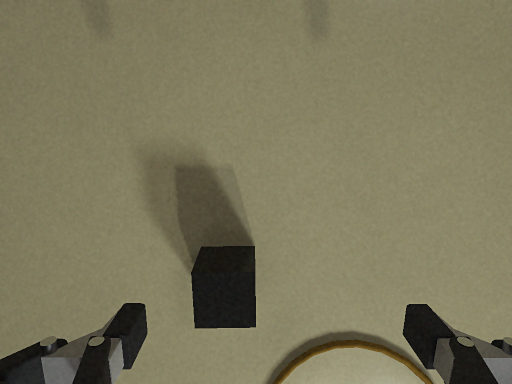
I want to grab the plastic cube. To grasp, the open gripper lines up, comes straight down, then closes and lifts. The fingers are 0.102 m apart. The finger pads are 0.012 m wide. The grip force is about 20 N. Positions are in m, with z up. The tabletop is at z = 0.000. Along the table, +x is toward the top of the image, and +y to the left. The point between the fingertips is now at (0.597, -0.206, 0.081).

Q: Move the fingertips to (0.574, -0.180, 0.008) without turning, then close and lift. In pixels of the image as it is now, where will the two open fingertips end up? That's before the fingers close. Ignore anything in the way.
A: (145, 278) and (306, 279)

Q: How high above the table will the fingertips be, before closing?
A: 0.008 m

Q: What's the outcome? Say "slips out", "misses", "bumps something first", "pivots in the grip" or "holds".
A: holds
